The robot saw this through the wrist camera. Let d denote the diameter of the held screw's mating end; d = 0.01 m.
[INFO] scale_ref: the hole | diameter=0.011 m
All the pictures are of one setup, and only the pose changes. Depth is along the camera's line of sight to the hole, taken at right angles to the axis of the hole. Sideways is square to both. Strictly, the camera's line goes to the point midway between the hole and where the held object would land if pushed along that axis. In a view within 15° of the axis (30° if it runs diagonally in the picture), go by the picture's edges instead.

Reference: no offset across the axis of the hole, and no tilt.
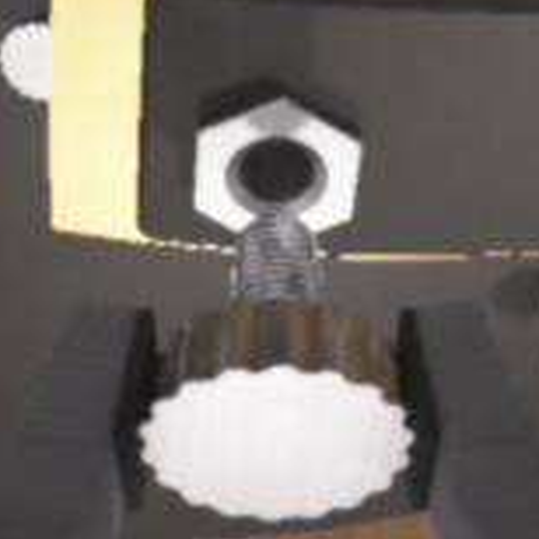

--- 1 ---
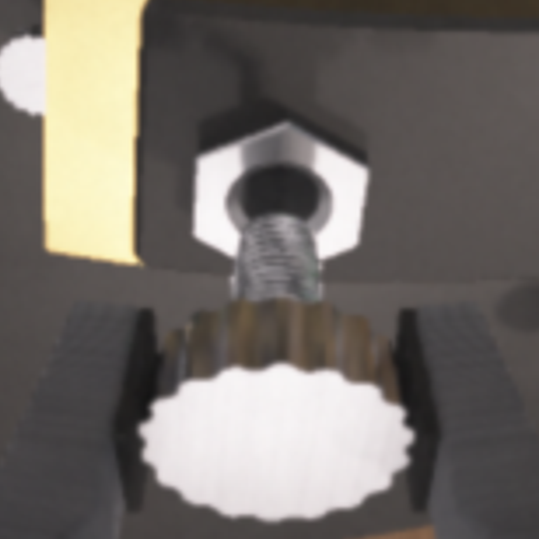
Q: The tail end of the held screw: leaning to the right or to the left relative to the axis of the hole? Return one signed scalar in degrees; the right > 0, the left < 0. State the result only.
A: 0

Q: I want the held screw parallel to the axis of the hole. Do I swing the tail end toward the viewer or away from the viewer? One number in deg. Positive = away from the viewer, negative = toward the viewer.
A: 0
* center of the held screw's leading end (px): [277, 243]

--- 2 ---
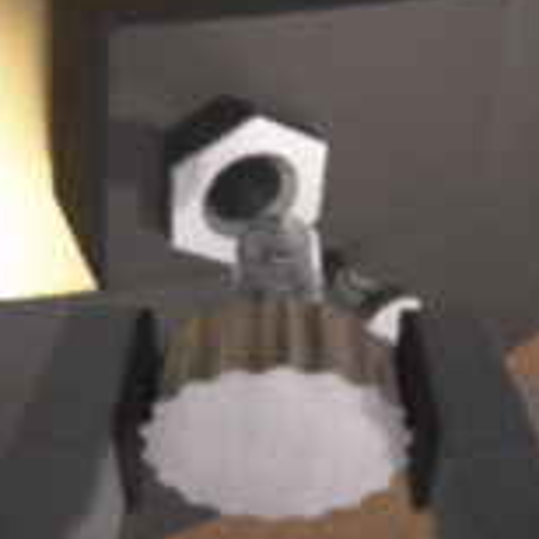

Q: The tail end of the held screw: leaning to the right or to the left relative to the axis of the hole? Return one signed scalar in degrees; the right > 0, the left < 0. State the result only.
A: -23

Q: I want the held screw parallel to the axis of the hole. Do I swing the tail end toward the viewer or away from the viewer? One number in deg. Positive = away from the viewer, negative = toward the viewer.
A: 15
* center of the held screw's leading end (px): [276, 242]
